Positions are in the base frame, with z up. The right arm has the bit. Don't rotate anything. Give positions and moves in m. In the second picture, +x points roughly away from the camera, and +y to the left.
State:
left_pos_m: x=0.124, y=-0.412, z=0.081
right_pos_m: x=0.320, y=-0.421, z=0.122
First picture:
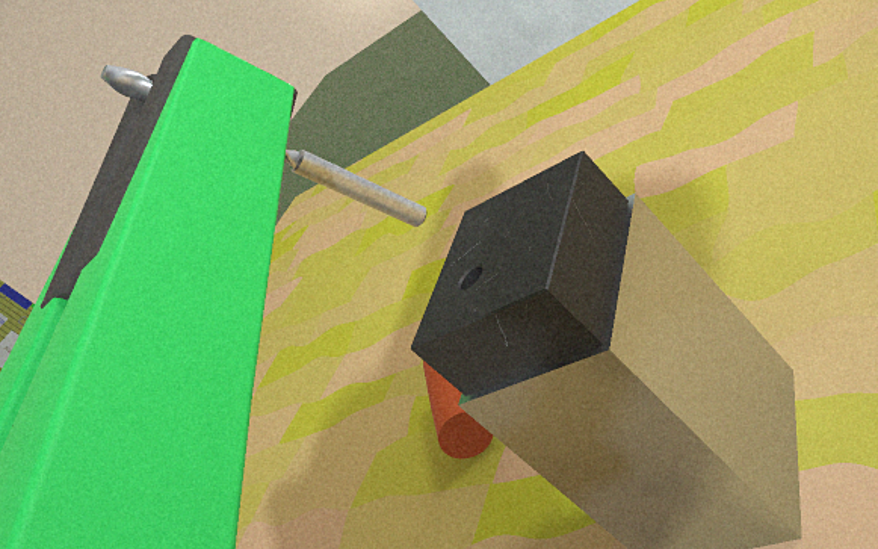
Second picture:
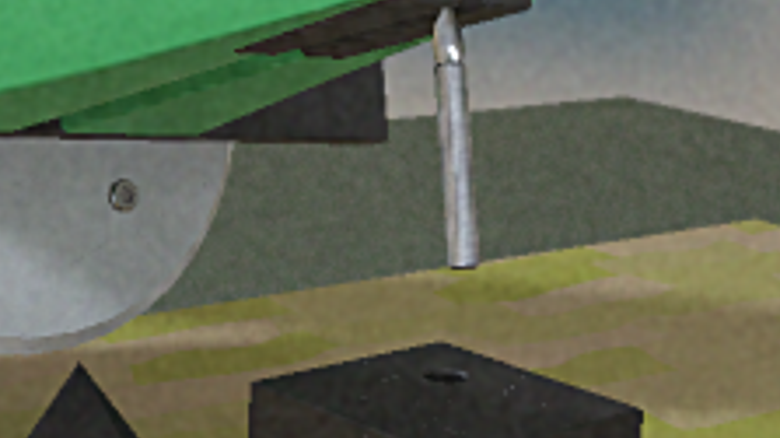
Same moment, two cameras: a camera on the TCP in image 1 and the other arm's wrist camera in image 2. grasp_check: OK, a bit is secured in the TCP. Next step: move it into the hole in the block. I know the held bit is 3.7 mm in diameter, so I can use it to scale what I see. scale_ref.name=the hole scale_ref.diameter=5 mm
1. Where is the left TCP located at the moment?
x=0.124, y=-0.412, z=0.081
